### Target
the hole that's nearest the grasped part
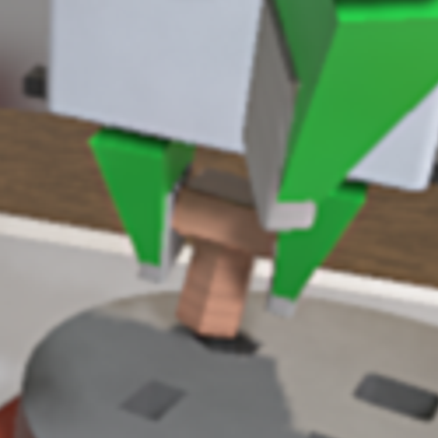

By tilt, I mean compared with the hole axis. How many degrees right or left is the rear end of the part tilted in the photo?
3.4° right.

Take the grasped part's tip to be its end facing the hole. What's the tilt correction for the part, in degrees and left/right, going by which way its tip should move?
3.4° right

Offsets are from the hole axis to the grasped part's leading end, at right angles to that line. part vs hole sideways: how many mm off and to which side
6.1 mm, left

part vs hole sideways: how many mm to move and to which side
6.1 mm, right
